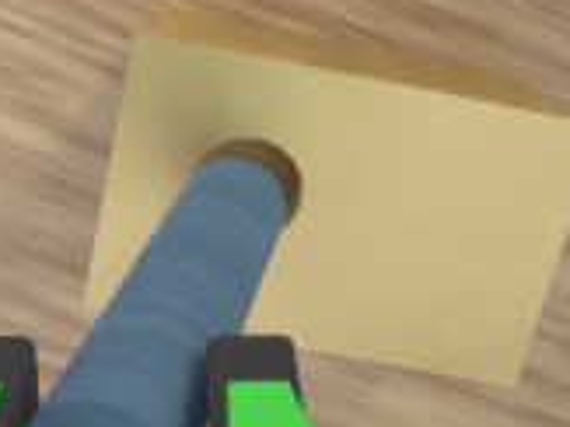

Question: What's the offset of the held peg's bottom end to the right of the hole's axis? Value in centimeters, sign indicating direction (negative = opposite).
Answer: -0.3

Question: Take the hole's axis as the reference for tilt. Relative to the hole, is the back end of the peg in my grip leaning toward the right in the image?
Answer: No

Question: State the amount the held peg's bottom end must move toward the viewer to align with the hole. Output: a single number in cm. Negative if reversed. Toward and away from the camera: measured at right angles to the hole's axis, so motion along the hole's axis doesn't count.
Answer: 0.1

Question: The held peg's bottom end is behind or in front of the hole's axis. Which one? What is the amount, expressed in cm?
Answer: behind, 0.1 cm

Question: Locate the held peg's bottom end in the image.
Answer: (233, 206)

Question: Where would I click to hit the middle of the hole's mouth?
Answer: (246, 190)

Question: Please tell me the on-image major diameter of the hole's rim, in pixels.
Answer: 112 px

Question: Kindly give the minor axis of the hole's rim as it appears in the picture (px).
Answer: 104 px

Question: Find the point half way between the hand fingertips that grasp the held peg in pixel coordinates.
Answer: (123, 399)

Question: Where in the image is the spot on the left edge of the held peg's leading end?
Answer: (183, 206)

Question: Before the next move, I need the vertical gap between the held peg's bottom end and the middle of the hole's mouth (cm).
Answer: 0.5 cm

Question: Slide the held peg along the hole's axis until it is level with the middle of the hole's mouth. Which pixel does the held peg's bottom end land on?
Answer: (233, 196)
